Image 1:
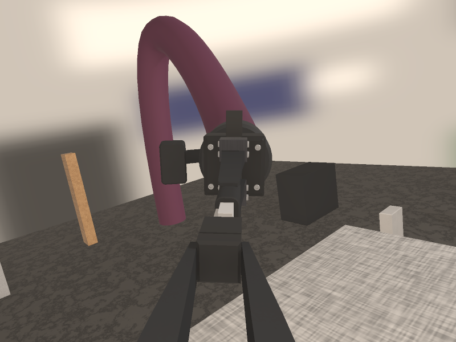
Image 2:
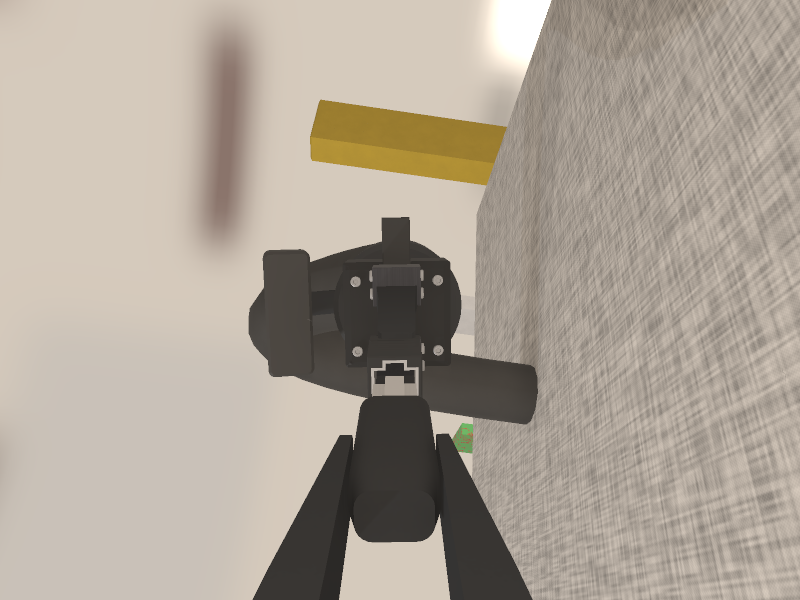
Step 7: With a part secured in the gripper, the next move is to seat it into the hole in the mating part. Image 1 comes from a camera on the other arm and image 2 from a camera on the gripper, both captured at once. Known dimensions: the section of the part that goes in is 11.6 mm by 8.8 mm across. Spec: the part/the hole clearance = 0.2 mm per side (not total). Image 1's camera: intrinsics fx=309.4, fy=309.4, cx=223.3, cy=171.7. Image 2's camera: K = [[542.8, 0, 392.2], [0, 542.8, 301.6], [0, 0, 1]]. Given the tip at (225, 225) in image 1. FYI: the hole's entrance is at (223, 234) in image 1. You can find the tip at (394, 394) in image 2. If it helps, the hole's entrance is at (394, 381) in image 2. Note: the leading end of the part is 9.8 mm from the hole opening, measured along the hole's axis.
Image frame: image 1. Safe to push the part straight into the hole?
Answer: Yes. It's lined up and straight, so slide it straight in.
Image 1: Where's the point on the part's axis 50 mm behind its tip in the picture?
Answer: (230, 193)
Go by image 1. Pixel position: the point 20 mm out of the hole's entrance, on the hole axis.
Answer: (226, 216)
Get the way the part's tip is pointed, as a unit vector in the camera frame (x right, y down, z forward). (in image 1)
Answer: [-0.07, 0.22, -0.97]
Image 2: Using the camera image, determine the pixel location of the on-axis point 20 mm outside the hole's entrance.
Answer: (394, 409)
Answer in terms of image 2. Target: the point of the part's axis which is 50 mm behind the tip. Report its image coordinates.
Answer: (394, 498)
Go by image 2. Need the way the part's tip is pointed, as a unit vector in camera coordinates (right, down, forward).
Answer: [0.01, -0.21, 0.98]
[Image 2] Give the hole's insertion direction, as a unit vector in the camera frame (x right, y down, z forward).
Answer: [0.01, -0.21, 0.98]
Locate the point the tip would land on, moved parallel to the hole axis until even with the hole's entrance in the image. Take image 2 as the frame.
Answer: (395, 382)
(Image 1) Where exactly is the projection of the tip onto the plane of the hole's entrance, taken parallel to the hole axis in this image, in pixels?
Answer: (223, 234)
